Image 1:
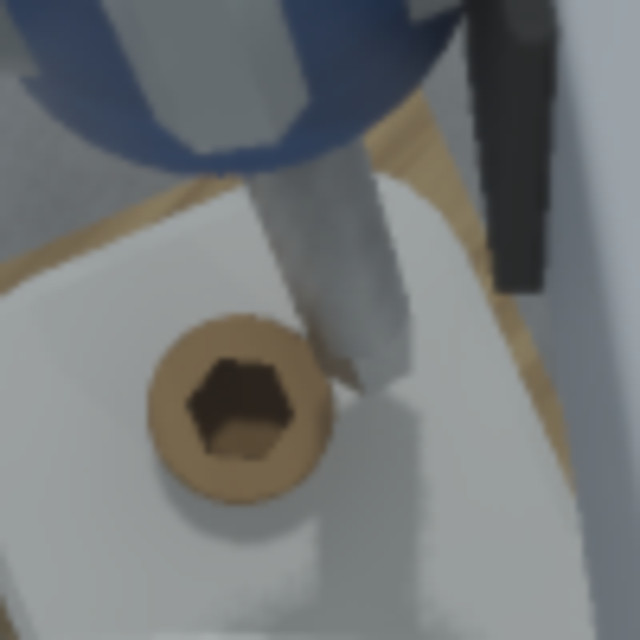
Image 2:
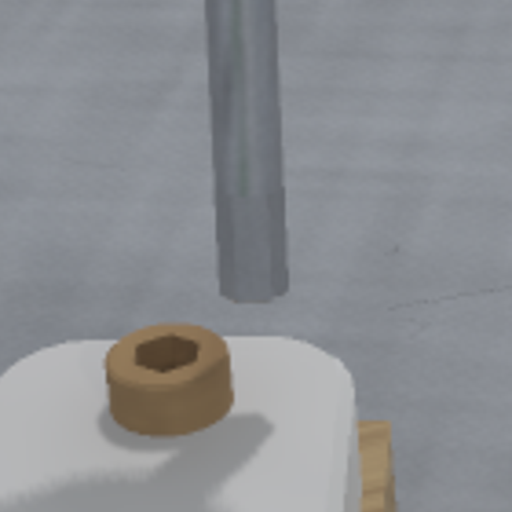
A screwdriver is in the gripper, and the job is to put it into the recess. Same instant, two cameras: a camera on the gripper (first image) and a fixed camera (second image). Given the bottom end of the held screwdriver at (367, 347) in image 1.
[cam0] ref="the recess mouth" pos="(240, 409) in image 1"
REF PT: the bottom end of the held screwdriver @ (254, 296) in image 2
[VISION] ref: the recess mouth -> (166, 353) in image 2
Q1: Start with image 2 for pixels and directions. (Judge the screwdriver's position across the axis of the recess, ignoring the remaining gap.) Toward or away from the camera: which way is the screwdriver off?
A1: Toward the camera
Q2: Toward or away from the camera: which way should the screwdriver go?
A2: Away from the camera
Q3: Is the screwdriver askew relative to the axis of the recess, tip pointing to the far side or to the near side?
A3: Near side
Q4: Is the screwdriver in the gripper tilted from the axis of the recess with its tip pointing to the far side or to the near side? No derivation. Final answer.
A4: Near side
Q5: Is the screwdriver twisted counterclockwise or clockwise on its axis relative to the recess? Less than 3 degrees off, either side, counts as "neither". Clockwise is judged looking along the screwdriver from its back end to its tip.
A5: Clockwise
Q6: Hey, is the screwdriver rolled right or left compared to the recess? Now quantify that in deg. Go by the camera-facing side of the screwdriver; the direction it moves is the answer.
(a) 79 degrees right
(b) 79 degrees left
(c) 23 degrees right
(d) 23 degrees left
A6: d
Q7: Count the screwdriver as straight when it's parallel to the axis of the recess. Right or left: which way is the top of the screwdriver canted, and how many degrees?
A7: Right, 3 degrees
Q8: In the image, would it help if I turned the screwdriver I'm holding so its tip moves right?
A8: Yes
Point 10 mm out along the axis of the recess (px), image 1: (236, 413)
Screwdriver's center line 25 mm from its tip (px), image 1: (328, 232)
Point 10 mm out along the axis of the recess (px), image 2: (155, 258)
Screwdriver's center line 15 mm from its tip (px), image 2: (246, 133)
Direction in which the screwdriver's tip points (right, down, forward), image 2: [0.05, 0.98, 0.20]
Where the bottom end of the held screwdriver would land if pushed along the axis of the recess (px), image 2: (259, 348)
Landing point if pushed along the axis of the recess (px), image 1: (366, 347)
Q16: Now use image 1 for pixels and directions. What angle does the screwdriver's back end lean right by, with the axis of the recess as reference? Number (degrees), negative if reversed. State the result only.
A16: -5
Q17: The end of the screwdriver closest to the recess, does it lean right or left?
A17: It leans right.
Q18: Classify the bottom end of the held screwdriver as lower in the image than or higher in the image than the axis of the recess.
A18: Higher
